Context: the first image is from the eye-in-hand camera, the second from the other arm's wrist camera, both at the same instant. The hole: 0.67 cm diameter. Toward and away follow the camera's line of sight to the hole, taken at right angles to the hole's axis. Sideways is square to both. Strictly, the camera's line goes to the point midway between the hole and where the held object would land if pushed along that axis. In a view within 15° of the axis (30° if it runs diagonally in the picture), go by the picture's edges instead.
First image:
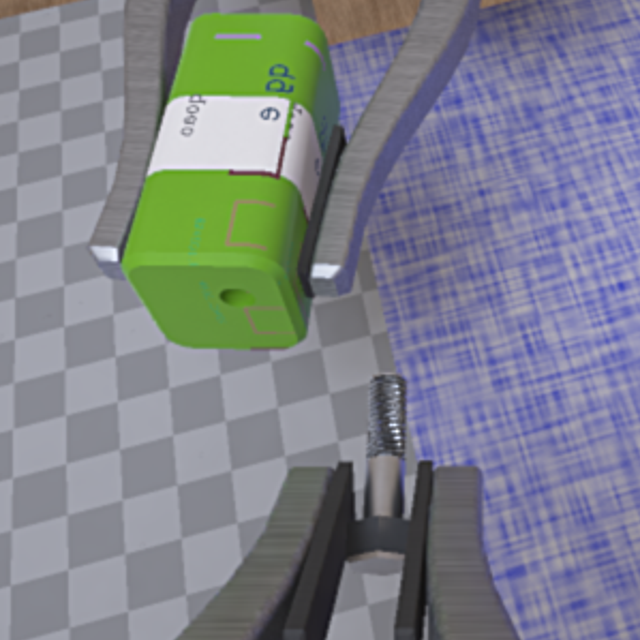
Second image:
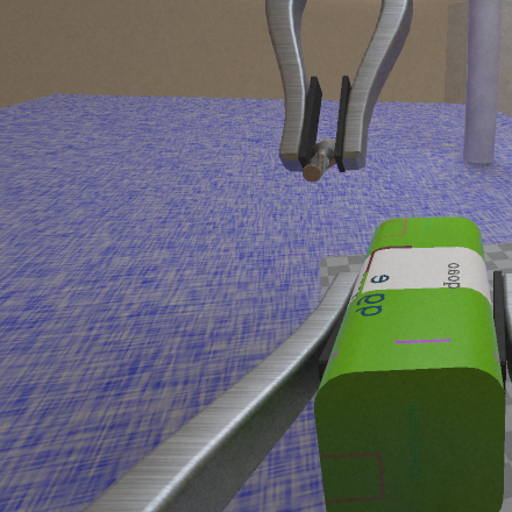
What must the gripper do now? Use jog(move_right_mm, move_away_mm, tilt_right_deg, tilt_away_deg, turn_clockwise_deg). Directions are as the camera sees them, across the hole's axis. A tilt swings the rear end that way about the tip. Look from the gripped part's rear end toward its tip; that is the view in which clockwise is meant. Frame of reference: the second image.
jog(36.3, 0.9, 2, -1, 0)
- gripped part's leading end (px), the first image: [388, 379]
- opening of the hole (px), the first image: [237, 298]
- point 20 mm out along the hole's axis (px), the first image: [217, 396]
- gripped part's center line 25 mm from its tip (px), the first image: [382, 540]
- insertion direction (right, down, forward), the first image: [0.02, -0.84, 0.54]
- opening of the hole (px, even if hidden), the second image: [410, 256]
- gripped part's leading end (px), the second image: [311, 173]
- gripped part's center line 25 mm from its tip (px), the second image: [326, 153]
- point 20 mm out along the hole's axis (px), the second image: [415, 228]
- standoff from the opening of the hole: 24.9 mm
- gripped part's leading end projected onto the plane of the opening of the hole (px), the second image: [287, 201]
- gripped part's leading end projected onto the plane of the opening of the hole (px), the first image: [400, 247]

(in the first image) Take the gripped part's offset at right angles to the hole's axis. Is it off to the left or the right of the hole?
right

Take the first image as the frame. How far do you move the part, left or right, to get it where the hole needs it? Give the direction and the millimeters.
26.8 mm left
